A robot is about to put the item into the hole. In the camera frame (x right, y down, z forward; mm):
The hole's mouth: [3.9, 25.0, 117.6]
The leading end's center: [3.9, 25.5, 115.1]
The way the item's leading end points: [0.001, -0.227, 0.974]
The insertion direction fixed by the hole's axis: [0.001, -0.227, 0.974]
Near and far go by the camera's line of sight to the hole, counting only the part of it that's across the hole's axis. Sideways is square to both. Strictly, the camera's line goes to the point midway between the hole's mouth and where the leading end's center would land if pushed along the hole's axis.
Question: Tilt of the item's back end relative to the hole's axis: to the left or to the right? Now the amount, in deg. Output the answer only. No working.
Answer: 0°
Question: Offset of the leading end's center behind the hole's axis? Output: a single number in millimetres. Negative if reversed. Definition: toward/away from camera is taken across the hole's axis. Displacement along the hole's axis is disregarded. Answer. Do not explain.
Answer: 0.0
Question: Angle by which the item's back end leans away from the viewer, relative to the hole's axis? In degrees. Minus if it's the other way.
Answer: 0
